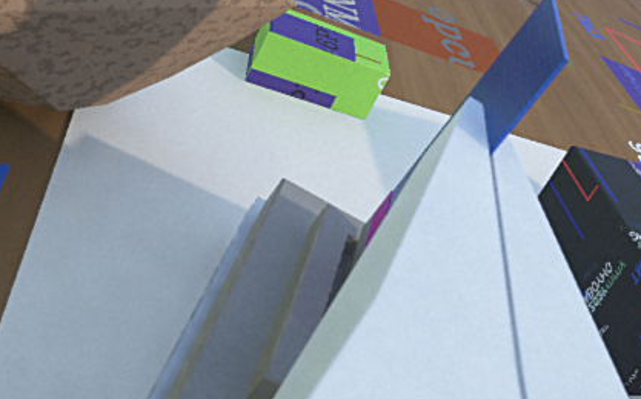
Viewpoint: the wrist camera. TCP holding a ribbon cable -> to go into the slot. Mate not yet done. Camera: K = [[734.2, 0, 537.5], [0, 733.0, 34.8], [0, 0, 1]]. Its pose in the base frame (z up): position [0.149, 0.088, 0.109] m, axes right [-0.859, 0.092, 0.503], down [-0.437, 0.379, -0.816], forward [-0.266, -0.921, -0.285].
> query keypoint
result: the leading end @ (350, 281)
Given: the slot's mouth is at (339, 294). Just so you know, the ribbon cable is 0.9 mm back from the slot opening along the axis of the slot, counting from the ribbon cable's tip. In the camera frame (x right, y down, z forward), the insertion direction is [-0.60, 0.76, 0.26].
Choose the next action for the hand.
Shift the ribbon cable 3 mm toward the viewer. Then push it straight in.
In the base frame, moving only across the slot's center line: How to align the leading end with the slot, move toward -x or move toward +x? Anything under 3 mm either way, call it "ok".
ok
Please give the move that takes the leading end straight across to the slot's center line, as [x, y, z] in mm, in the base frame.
[1.1, 3.0, 0.1]
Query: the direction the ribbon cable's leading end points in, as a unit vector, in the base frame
[0.11, -0.01, -0.99]
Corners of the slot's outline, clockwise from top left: (348, 234), (361, 241), (326, 368), (311, 361)
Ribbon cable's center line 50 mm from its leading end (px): (529, 56)
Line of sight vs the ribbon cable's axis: 51.8 degrees
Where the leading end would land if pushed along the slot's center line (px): (347, 284)
